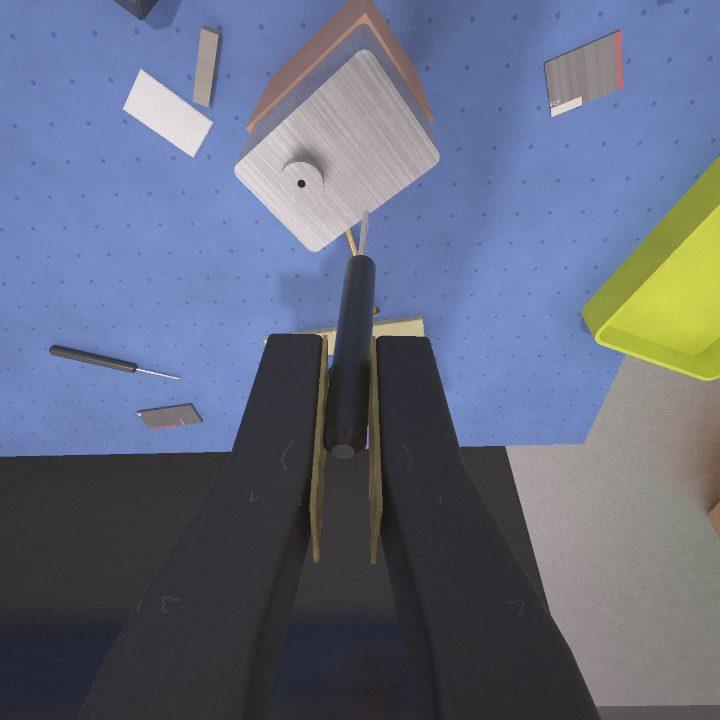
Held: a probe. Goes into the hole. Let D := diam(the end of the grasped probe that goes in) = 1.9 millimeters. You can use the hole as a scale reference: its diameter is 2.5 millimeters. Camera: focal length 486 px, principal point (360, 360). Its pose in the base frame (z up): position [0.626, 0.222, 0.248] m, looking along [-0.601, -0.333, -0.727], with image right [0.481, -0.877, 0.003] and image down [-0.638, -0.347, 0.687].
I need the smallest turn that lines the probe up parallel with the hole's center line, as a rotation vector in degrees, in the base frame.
[4, 0, 0]
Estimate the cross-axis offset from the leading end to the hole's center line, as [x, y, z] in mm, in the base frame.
[-6.6, 18.3, 0.0]
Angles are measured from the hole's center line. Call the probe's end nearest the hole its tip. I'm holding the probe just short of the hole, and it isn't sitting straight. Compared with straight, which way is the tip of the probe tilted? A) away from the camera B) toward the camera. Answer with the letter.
A
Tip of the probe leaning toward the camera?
No
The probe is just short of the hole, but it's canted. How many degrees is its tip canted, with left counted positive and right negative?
-3.4°
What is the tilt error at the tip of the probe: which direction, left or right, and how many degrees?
Right, 3.4°
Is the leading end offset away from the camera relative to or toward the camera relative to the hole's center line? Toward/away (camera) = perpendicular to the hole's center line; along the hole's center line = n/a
away
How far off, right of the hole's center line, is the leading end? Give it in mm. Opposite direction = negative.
19.5
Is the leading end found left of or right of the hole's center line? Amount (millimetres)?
right, 19.5 mm
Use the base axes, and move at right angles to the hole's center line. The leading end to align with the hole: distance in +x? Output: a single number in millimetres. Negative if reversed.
-6.6
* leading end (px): (366, 209)
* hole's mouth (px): (301, 183)
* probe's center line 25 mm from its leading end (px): (362, 252)
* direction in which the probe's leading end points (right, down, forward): [0.05, -0.66, 0.75]
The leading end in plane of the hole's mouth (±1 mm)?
no
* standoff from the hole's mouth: 10.5 mm
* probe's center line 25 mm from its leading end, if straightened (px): (367, 255)
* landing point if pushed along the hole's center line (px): (366, 193)
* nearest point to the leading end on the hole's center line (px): (298, 199)
